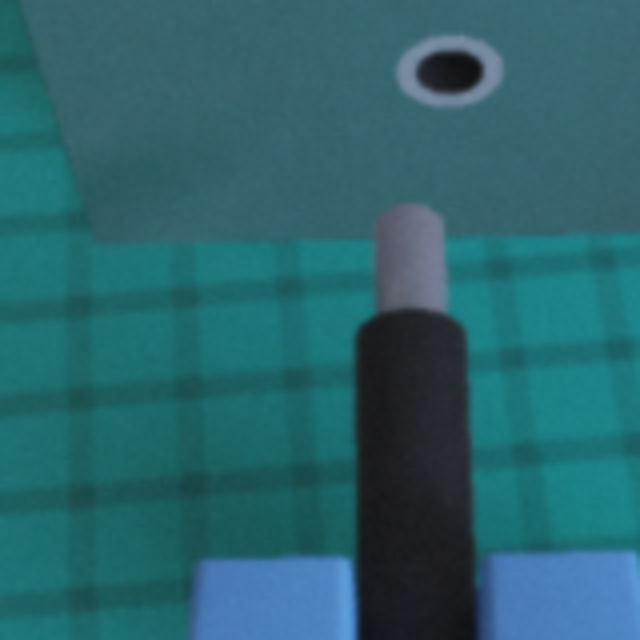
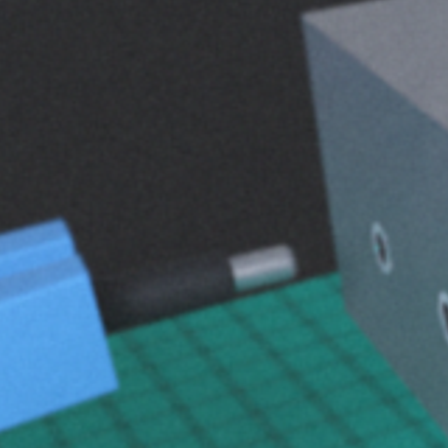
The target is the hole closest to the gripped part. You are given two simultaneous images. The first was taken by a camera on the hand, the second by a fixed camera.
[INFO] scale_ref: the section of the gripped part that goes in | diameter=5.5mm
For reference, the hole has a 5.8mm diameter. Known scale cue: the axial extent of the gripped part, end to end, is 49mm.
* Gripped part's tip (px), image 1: (408, 217)
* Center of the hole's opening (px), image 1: (449, 72)
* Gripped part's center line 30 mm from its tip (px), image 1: (415, 568)
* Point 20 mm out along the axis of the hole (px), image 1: (457, 276)
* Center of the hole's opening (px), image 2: (381, 248)
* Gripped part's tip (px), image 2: (291, 261)
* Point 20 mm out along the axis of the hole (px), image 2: (264, 276)
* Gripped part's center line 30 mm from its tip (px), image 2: (110, 304)
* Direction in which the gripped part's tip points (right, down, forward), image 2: [0.92, -0.20, 0.34]
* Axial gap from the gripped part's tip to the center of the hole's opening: 14.4 mm
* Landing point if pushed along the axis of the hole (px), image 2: (375, 241)
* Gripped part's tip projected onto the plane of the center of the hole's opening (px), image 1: (405, 72)
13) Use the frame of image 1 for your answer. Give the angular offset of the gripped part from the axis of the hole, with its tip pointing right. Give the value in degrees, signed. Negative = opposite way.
0
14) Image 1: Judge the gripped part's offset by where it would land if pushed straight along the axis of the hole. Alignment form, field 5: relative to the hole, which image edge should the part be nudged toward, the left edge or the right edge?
Right edge
